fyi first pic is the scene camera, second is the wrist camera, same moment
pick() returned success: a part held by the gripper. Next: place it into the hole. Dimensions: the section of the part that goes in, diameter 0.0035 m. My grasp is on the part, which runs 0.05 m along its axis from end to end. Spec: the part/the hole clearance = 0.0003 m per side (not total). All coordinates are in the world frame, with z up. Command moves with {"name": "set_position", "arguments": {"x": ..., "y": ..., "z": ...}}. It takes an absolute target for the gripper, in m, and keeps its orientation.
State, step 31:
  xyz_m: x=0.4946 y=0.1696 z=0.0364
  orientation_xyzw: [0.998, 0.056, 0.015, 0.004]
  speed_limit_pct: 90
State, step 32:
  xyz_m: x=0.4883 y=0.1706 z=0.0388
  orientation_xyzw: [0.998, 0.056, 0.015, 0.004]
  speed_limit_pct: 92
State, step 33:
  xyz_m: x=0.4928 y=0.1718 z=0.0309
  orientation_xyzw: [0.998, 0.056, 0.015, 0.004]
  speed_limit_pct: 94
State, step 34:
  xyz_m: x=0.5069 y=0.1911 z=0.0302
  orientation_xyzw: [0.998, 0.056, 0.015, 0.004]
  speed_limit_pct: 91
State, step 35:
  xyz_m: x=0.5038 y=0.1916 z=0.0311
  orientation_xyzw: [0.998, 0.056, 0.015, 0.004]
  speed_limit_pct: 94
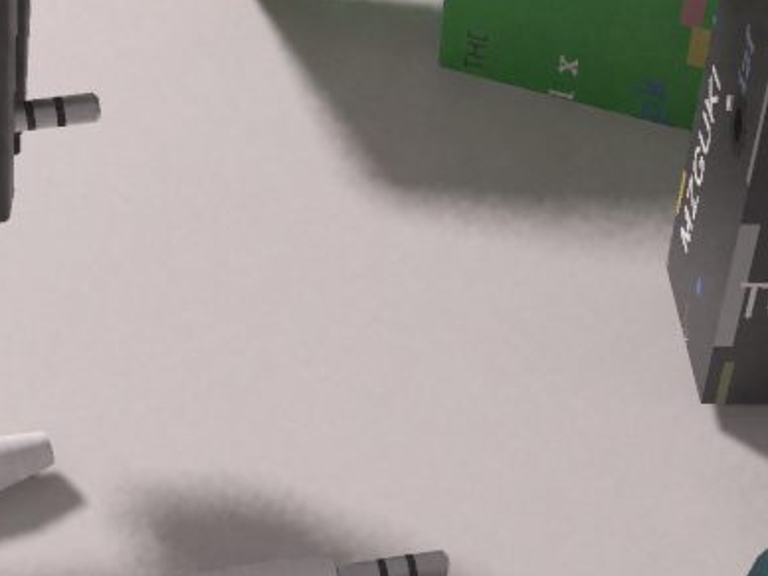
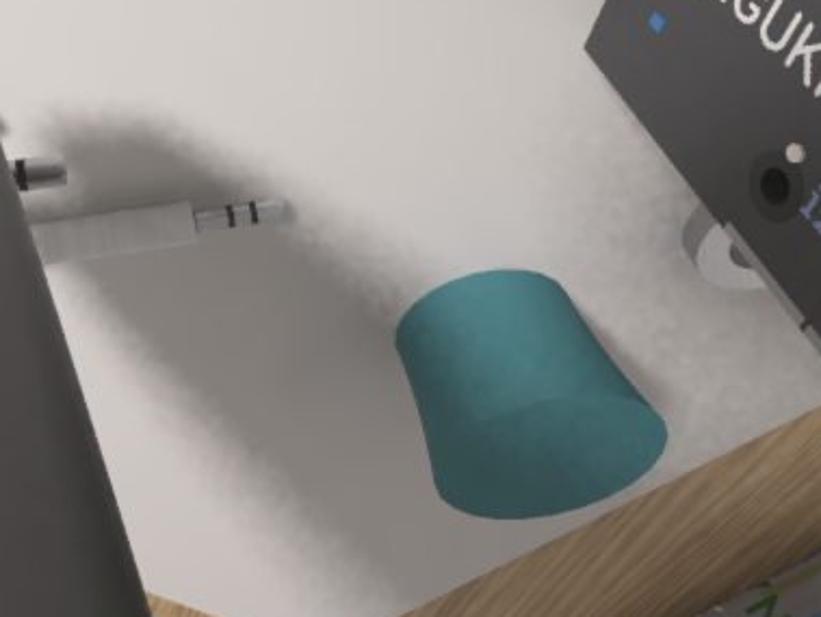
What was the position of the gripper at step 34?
x=0.5069 y=0.1911 z=0.0302

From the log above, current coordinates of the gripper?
x=0.5038 y=0.1916 z=0.0311
